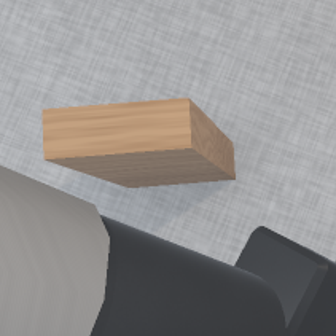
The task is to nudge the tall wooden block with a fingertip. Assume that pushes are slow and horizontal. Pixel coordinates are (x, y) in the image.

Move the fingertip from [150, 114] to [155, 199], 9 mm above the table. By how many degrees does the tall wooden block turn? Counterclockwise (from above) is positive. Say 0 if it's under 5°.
52
